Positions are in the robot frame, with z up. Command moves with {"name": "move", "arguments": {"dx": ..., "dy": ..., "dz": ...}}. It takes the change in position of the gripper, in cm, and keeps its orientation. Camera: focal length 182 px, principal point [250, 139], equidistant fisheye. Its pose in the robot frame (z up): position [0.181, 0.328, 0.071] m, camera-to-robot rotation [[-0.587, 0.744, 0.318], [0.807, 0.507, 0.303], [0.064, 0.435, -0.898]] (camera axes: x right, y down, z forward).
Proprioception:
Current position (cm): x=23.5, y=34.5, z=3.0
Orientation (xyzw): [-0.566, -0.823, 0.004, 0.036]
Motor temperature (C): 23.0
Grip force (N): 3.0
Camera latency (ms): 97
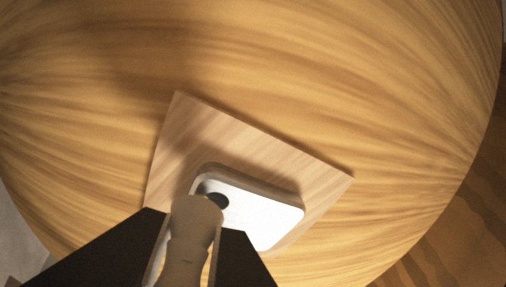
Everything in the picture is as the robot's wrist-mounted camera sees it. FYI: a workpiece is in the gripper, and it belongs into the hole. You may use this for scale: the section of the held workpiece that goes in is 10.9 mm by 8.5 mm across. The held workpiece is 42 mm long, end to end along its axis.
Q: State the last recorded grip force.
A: 3.0 N
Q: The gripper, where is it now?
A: x=23.5, y=34.5, z=3.0
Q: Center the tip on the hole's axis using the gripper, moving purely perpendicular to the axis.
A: {"name": "move", "arguments": {"dx": -0.2, "dy": 0.6, "dz": 0.0}}
